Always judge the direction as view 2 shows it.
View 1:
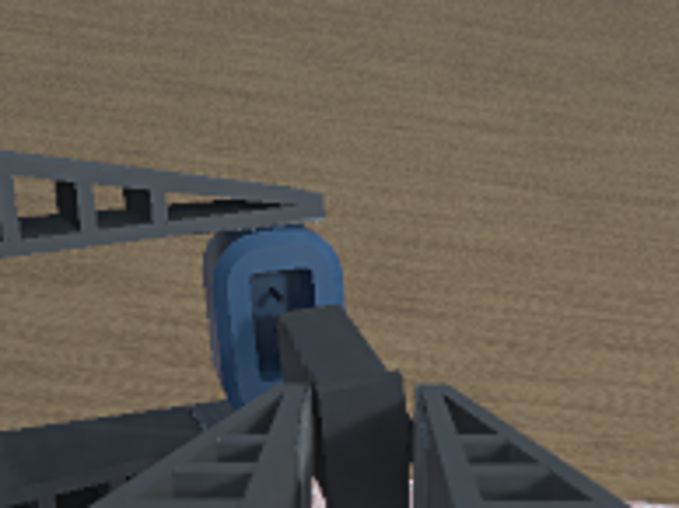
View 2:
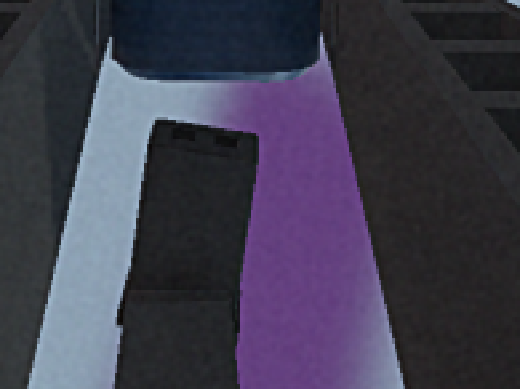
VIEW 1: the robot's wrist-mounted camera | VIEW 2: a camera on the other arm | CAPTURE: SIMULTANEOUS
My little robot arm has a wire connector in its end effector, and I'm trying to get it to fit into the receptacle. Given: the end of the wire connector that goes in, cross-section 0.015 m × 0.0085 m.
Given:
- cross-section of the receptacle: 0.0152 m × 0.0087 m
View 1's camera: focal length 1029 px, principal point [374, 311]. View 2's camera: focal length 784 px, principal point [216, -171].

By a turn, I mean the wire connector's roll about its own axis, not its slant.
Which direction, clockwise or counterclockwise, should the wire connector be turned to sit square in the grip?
counterclockwise
